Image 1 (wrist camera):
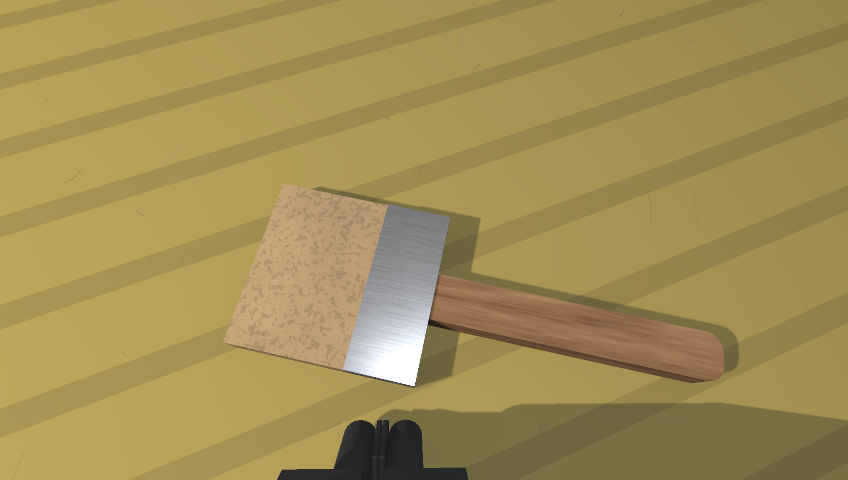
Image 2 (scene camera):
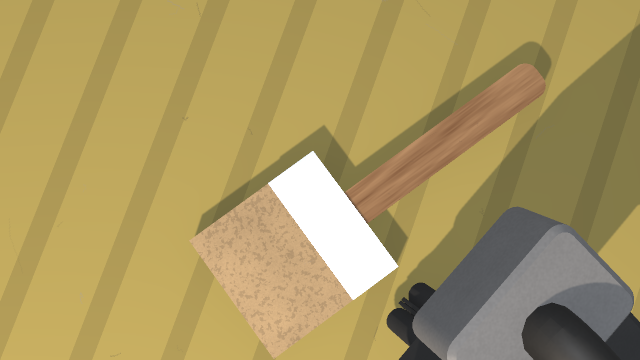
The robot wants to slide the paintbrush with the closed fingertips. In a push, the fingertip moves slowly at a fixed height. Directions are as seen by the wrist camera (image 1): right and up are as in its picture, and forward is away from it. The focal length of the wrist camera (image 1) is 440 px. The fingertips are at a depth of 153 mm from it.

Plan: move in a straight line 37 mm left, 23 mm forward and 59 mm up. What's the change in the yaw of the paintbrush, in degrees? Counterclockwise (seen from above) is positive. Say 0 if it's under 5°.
-21

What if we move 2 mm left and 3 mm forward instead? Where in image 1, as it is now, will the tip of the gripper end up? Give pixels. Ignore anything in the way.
(378, 448)

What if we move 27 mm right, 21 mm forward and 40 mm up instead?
(455, 324)
